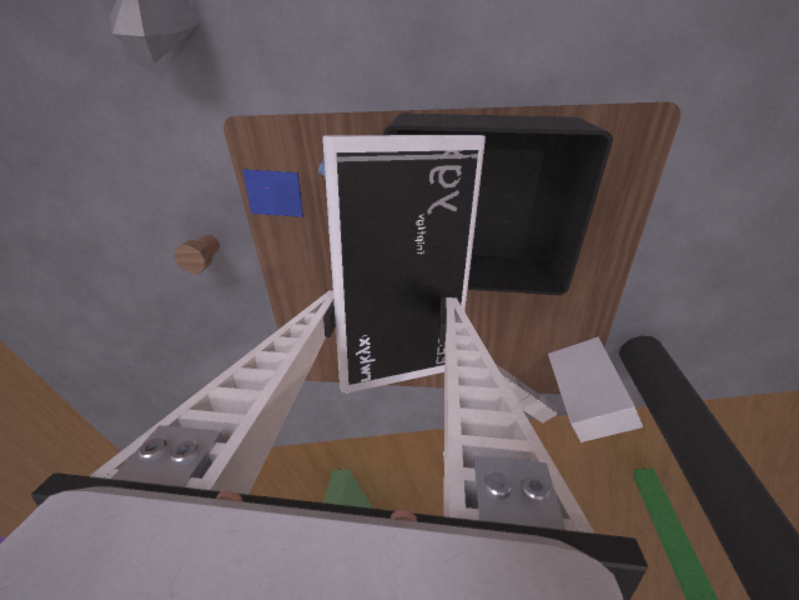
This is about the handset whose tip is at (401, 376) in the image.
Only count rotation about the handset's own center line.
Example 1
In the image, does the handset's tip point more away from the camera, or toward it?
Away
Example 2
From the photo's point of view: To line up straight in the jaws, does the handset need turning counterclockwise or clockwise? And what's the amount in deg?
26° clockwise
